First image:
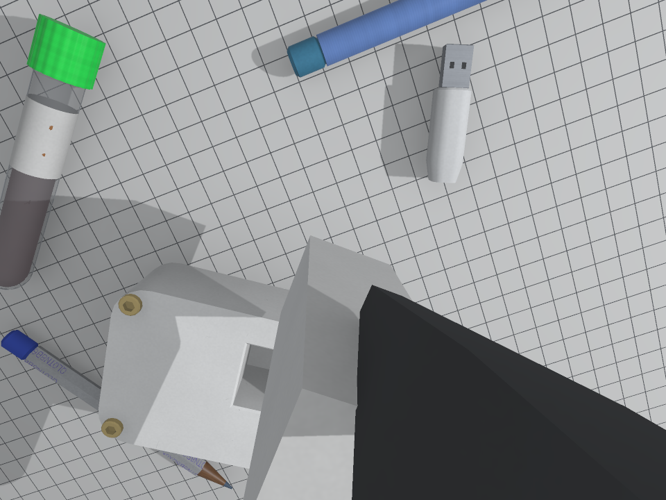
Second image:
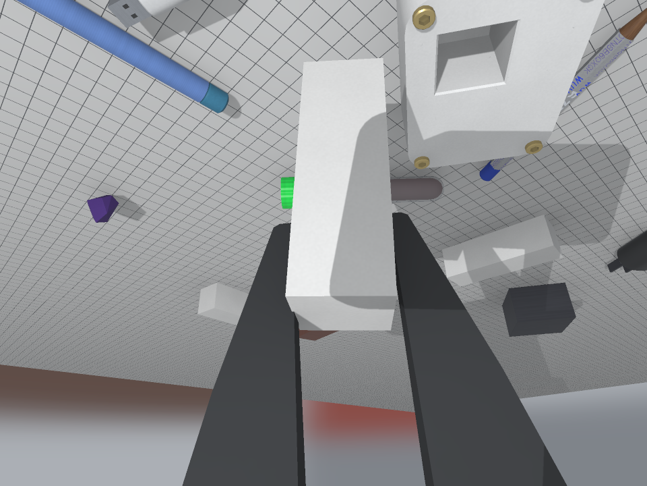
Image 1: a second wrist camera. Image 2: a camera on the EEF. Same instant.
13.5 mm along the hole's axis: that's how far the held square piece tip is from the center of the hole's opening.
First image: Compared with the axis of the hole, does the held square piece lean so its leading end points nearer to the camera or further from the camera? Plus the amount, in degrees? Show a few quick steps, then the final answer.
If it were straight, the held square piece would be seen about 22° from end-on
It's seen about 19° from end-on
Its tail end leans 22 - 19 = 3° nearer to the camera, so its leading end points further from the camera
=> further, 3 deg
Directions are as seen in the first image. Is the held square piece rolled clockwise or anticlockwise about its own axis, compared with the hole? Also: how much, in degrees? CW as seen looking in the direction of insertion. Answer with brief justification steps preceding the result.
Across its leading end, its midline runs from (295, 274) to (374, 302)
Matched to the hole, that would run from (293, 278) to (375, 298)
So it's rolled about 6° clockwise
=> clockwise, 6 deg
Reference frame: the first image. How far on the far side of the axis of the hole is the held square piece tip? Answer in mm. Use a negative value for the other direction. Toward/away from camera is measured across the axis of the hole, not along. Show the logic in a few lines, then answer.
The first image: leading end at (335, 288), hole at (274, 384)
The second image: leading end at (344, 91), hole at (473, 61)
Let g be the gap along the axis, d the offset away from the first image's camera, and s the offset to the right in the first image
s ≈ 13.8 mm
In the first image it looks -26.3 mm out along the axis: 0.56 g + 0.82 d - 0.07 s = -26.3
In the second image it looks -36.7 mm across the axis (right is positive): 0.98 d + 0.18 s = -36.7
Solving: g = 13.3 mm, d = -40.0 mm
=> -40.0
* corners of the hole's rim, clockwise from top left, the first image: (246, 344), (318, 361), (301, 421), (232, 406)
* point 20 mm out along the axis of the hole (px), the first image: (265, 426)
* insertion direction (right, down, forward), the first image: [-0.01, -0.28, 0.96]
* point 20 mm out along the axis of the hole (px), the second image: (486, 106)
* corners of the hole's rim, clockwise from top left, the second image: (438, 36), (518, 21), (504, 83), (435, 94)
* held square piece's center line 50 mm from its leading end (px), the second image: (343, 233)
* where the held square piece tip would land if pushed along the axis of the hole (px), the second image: (342, 61)
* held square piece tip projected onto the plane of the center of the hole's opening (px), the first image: (334, 271)
